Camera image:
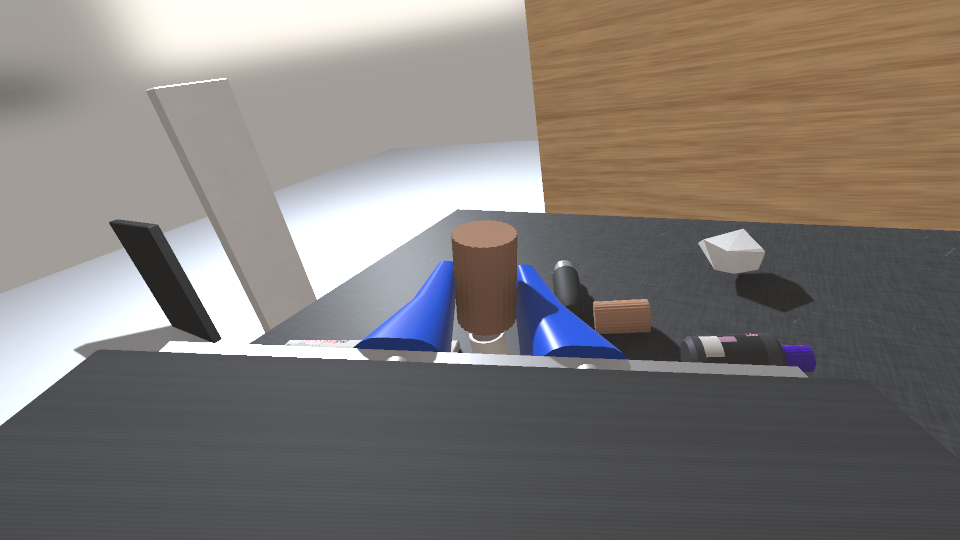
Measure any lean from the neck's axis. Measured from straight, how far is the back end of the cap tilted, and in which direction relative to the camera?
3°, toward the camera
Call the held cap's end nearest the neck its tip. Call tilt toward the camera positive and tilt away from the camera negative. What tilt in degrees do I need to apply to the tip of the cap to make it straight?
+3°
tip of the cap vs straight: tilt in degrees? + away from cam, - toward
+3°
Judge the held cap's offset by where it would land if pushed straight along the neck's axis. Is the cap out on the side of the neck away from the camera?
No
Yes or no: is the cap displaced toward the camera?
Yes
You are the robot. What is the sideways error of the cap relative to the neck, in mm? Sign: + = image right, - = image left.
+0.8 mm
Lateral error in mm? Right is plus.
0.8 mm
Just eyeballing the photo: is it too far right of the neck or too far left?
It's too far right.
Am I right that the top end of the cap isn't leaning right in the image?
No
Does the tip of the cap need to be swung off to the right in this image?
Yes.
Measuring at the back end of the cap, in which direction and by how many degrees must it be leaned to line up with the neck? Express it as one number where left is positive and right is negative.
+7°
